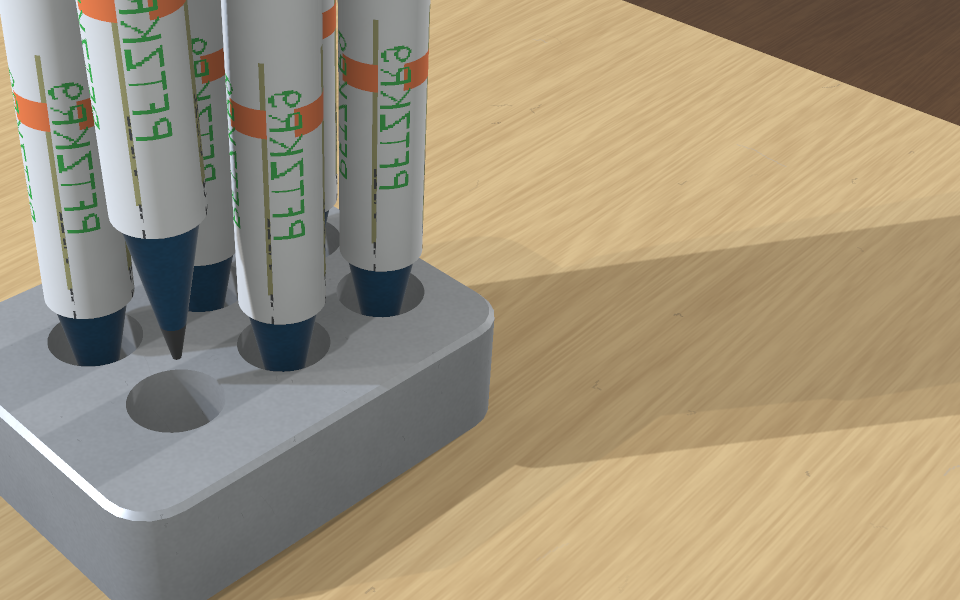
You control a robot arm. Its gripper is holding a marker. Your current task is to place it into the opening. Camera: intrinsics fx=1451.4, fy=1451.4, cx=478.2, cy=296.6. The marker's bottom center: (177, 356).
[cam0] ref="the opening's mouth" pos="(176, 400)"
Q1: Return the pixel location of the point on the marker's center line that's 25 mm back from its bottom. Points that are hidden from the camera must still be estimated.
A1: (162, 240)

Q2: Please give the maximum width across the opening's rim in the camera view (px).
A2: 100

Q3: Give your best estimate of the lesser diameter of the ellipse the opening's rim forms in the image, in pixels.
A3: 62

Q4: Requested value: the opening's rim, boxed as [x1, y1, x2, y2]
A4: [125, 369, 225, 432]

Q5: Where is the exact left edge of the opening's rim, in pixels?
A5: (125, 405)

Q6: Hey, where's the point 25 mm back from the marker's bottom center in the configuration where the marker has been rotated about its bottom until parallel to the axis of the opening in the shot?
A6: (166, 237)

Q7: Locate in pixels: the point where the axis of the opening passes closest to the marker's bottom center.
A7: (173, 370)

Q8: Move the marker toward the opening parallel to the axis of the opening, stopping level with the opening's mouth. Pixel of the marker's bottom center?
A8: (179, 386)

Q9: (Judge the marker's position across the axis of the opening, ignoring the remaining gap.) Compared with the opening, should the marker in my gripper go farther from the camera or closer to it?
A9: It should go closer to the camera.

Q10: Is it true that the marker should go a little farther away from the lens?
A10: No

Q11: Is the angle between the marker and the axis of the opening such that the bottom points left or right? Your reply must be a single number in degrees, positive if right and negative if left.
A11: 1

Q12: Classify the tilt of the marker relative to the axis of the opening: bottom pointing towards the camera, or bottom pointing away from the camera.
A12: Away

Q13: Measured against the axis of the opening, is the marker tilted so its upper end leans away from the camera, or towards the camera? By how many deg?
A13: 2° towards

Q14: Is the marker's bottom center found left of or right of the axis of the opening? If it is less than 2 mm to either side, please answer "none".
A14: none
